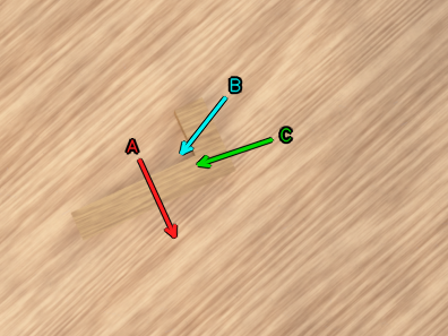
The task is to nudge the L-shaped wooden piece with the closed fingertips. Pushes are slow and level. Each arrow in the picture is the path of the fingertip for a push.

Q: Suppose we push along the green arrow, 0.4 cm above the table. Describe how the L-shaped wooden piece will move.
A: It slides along with almost no turn.
